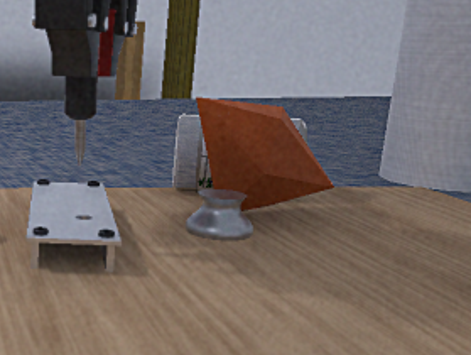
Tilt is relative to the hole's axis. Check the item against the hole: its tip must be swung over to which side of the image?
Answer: Left

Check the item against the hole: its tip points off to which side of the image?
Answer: Right

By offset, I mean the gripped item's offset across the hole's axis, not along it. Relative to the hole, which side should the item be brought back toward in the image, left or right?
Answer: Right
